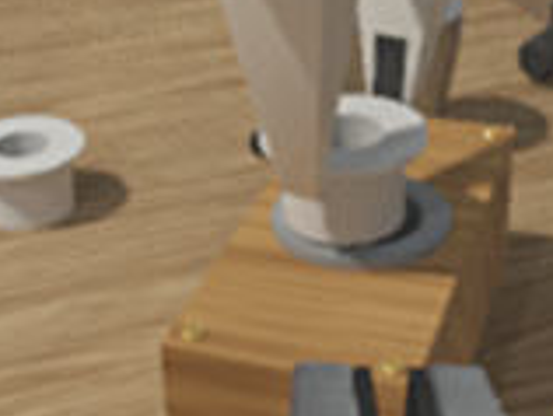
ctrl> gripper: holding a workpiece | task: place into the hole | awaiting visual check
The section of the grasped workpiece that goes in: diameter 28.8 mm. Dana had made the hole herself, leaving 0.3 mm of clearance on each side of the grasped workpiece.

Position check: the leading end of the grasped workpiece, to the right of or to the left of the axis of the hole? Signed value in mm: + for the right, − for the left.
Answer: -4.2
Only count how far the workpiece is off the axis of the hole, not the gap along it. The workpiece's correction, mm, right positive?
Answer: 4.2 mm
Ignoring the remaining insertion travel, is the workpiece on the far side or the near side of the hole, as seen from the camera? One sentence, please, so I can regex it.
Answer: It is on the near side.
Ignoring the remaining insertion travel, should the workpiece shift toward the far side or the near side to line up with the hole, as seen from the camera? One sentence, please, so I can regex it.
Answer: It should shift toward the far side.
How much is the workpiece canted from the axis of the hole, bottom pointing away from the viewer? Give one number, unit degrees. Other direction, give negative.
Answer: -0.2
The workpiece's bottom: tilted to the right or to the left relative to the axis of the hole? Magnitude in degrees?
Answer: Right, 0.2 degrees
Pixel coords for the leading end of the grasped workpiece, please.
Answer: [344, 213]
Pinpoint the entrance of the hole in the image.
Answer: [361, 212]
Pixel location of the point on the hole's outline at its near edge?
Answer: [362, 244]
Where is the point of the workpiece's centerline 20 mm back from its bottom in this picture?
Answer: [344, 139]
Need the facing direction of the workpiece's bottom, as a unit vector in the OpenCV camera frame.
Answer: [0.03, 0.86, 0.51]
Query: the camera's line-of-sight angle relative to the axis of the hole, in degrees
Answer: 59.8 degrees
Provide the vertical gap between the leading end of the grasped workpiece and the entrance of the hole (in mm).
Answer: 1.7 mm
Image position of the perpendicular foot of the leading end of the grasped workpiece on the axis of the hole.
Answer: [361, 206]
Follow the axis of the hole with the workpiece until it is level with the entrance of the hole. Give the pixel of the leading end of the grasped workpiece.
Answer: [344, 219]
